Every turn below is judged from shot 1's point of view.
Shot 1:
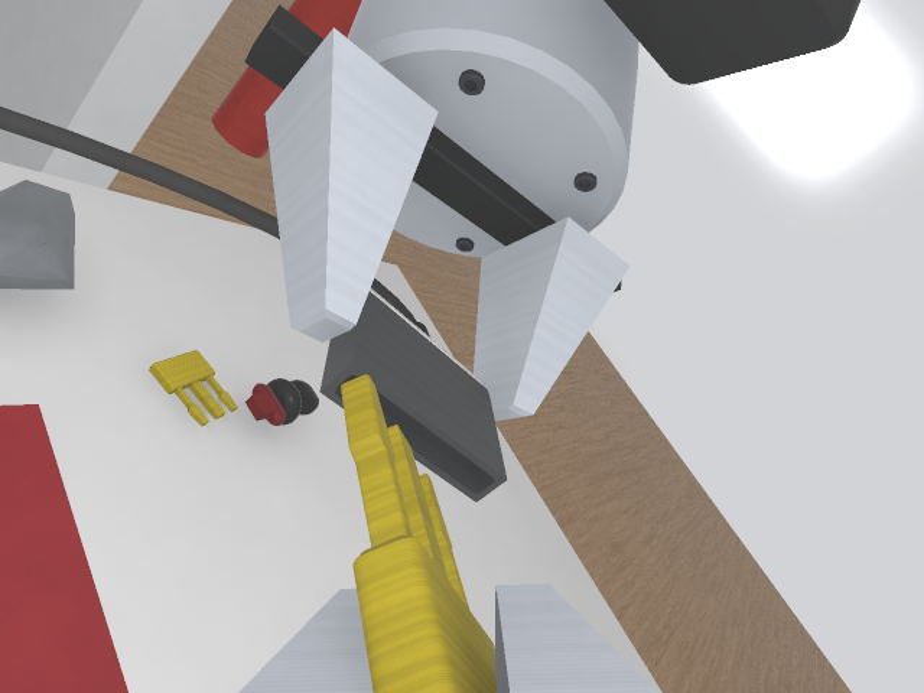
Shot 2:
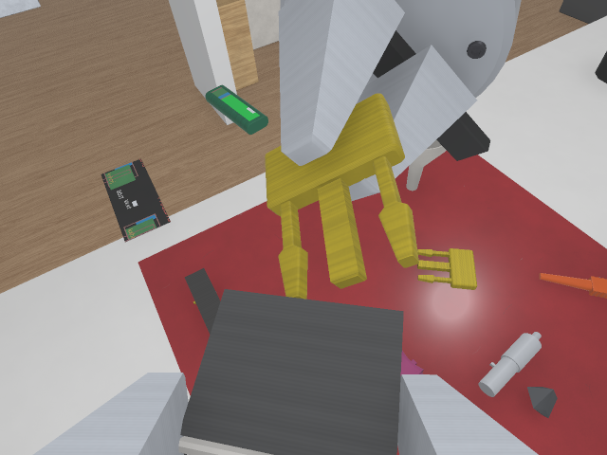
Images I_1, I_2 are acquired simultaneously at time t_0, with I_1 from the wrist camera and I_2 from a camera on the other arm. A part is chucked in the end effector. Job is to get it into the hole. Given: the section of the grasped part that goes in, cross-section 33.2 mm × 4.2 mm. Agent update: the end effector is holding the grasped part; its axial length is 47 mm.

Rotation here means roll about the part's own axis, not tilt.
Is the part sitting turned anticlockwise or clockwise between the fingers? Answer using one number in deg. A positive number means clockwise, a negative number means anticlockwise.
-15.3

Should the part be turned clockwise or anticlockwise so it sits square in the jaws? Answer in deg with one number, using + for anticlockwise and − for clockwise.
-15.3
